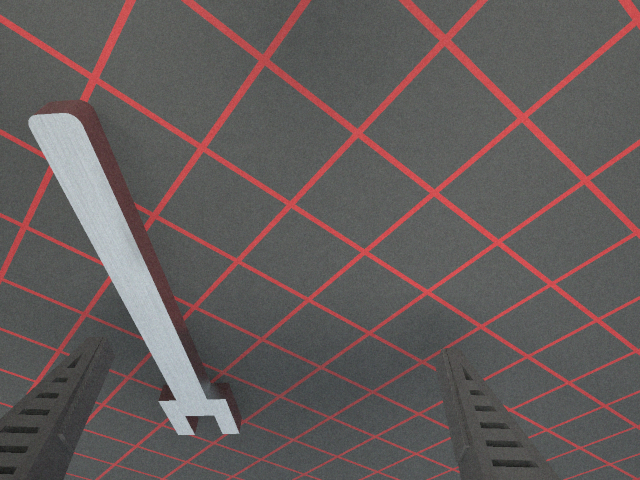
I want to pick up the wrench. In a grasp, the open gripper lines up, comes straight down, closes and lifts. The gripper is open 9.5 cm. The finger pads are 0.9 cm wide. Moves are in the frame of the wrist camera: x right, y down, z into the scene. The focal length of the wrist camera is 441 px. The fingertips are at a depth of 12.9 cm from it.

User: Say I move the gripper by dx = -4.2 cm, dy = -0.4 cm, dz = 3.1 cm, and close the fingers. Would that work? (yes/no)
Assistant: yes

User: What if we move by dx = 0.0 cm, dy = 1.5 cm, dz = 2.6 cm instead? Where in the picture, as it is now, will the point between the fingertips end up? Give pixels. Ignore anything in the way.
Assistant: (283, 376)

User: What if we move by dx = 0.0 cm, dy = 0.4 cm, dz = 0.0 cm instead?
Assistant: (275, 364)

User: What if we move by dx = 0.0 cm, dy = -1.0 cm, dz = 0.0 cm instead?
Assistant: (276, 317)

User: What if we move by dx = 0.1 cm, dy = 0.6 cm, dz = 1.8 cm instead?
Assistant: (285, 356)

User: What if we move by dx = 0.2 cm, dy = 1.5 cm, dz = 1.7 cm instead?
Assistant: (287, 385)

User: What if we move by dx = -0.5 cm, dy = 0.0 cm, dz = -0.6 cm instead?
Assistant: (256, 357)

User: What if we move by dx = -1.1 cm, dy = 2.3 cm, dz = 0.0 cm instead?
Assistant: (237, 431)
